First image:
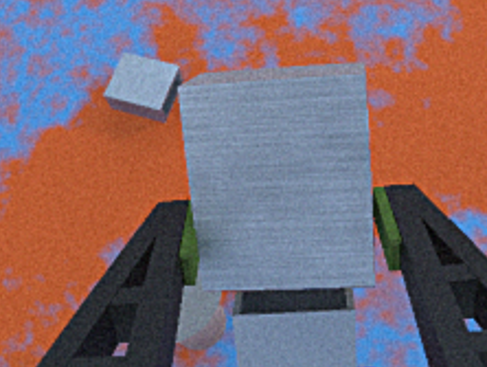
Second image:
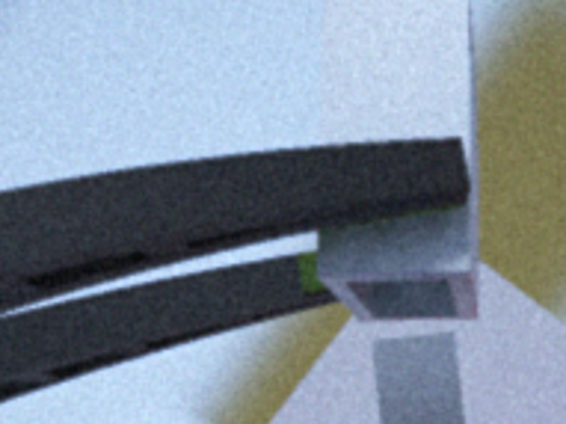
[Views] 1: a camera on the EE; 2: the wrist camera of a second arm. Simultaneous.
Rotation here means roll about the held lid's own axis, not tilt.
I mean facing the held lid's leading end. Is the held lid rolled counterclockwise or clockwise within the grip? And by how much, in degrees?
counterclockwise, 8°

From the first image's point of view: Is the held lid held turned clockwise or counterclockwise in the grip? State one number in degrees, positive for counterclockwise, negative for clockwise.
-8

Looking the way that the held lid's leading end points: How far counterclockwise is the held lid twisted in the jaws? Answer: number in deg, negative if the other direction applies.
-8
